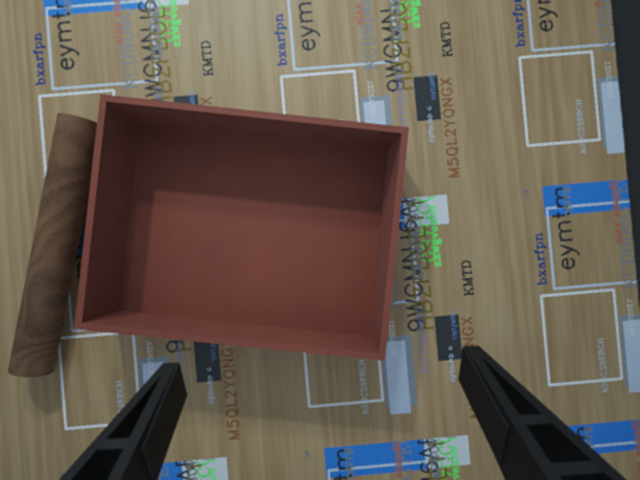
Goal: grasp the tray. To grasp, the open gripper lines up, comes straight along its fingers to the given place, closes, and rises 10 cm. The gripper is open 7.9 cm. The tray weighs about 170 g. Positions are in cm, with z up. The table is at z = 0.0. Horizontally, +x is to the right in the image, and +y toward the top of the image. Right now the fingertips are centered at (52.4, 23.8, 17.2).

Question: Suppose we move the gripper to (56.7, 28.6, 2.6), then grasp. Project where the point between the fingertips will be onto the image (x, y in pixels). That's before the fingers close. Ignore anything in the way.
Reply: (384, 225)

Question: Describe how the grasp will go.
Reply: It's held firmly, and lifts cleanly.
